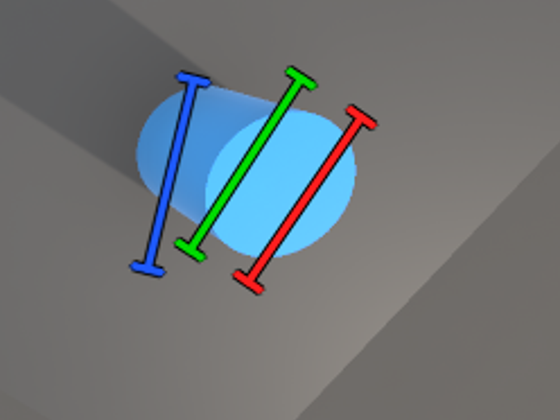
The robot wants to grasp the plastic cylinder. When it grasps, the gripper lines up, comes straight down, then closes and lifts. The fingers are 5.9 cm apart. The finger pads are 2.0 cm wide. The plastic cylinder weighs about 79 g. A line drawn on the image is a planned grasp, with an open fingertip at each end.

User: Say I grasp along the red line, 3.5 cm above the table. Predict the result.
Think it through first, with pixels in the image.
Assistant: Open fingertips: (248, 282) and (361, 117)
Way in: clear.
The fingers overlap it by 3.0 cm from their tips.
They meet a corner or a slope.
That's too steep for friction to hold.
Answer: It slips out as the fingers close.
